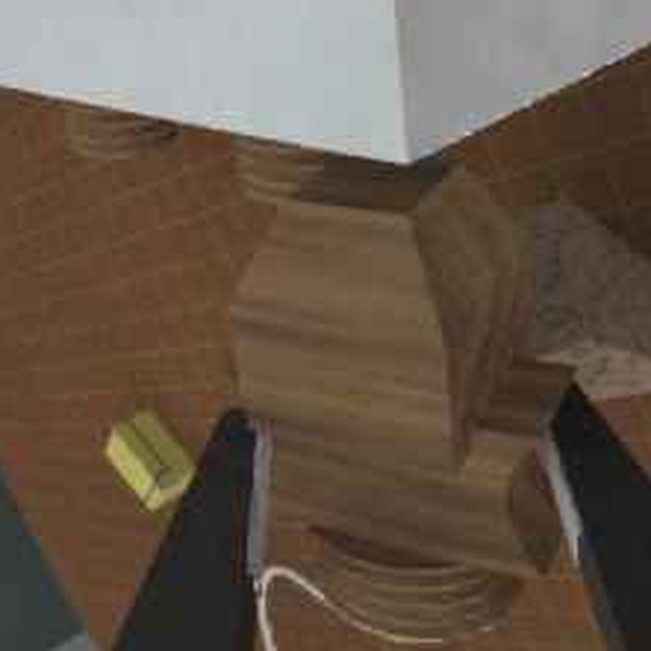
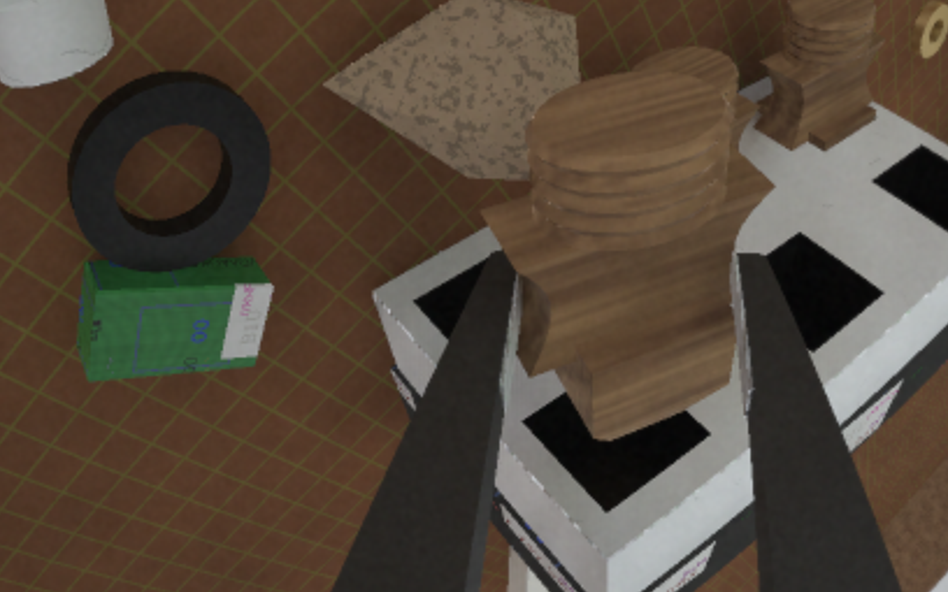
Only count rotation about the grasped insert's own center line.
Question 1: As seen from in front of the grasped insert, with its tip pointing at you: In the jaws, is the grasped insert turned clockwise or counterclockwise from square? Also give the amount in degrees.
clockwise, 28°
